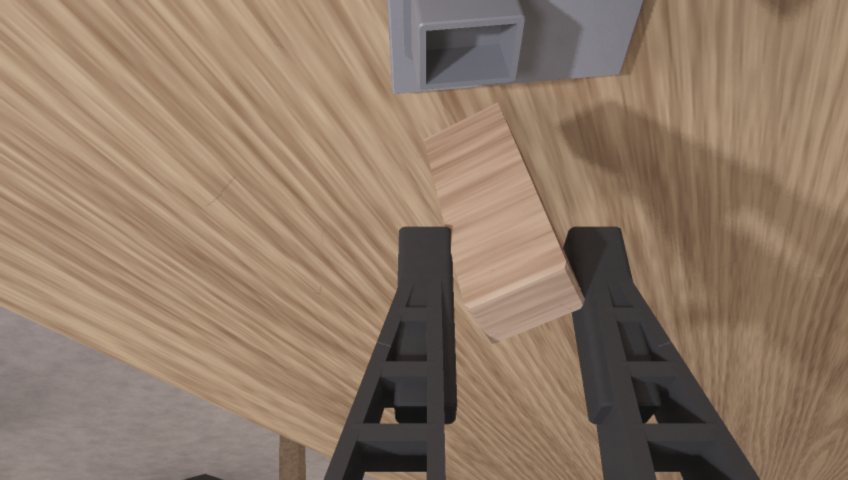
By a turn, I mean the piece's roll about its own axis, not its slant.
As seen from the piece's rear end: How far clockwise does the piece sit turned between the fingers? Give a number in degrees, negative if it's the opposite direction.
-26
